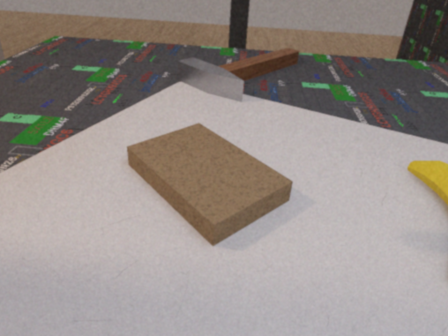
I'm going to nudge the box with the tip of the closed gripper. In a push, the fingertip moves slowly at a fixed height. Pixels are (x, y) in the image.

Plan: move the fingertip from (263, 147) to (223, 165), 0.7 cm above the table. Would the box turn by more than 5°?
No.
